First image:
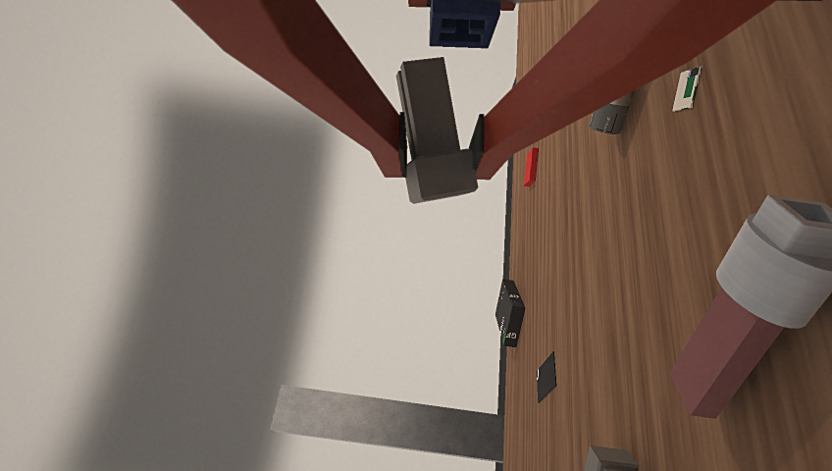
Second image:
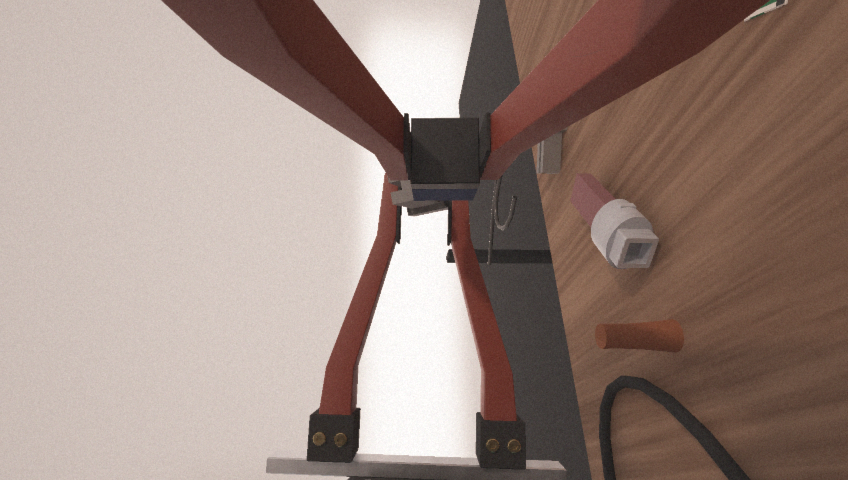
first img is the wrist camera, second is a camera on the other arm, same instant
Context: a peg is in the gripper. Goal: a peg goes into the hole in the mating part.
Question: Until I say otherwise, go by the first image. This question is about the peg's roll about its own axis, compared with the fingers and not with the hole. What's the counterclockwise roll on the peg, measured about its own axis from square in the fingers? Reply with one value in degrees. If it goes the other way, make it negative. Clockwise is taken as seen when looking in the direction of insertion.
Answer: -13
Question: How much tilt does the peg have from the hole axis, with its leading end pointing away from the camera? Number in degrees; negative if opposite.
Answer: -9
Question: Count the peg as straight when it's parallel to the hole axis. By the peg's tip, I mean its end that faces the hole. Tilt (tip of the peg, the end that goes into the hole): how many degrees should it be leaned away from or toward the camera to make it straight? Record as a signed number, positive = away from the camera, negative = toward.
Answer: 9°
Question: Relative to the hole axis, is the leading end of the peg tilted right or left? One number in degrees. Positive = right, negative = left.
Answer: -12
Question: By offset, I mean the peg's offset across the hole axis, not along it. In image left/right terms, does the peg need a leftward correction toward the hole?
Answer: No
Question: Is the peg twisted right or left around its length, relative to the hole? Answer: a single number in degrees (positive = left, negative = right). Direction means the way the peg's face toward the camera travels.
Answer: -10
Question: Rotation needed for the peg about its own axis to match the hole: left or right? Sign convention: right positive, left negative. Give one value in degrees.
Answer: -10
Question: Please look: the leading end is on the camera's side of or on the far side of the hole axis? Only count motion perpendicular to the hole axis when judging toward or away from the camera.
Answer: Camera's side
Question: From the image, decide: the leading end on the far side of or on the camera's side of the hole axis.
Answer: Camera's side
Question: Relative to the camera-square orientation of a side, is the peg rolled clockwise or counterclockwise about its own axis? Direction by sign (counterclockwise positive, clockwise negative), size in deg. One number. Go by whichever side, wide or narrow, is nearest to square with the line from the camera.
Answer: -16
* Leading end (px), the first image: (419,66)
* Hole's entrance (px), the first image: (462,32)
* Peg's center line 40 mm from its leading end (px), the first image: (442,192)
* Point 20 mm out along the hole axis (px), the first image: (461,92)
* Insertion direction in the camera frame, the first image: [0.03, -0.99, 0.10]
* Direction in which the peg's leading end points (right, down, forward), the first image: [-0.18, -0.98, -0.05]
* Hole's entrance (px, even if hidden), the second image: (443,172)
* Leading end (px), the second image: (405,184)
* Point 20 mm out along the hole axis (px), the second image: (441,186)
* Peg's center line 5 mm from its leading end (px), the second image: (409,185)
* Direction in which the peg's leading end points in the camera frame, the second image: [-0.22, 0.01, -0.97]
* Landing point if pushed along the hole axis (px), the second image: (404,175)
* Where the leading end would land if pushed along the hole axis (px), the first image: (420,28)
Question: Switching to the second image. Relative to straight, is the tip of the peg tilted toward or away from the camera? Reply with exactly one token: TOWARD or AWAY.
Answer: TOWARD
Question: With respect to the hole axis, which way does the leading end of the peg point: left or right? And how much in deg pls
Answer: Left, 13 degrees
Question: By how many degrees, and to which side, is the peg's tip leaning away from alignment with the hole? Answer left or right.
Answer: 13 degrees, left
